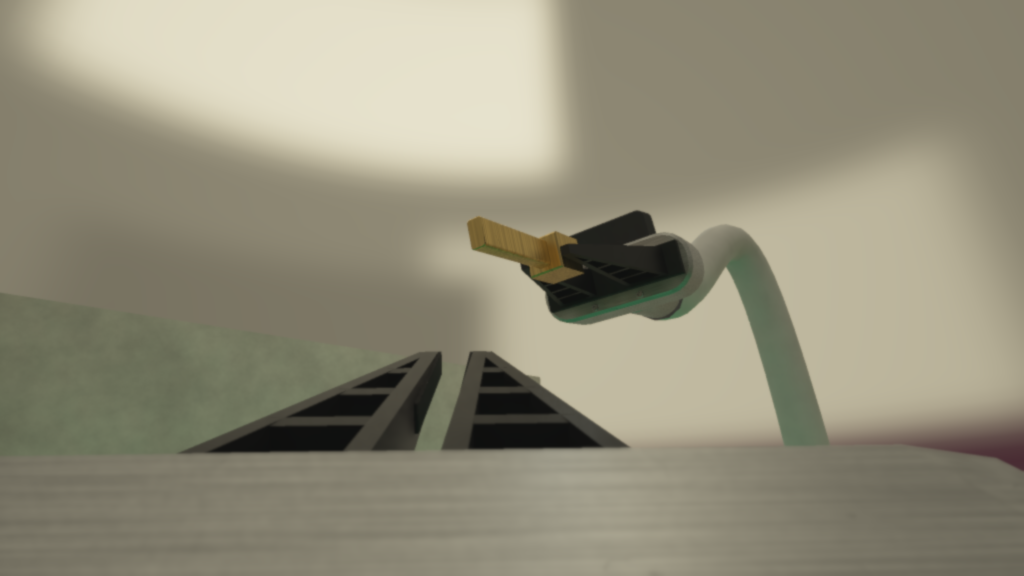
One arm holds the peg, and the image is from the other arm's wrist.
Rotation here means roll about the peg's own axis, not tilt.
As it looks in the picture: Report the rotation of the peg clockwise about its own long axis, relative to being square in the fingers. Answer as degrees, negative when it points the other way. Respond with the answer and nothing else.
-1

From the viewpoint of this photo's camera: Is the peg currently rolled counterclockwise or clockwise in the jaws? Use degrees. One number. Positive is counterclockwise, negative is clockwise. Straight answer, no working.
1
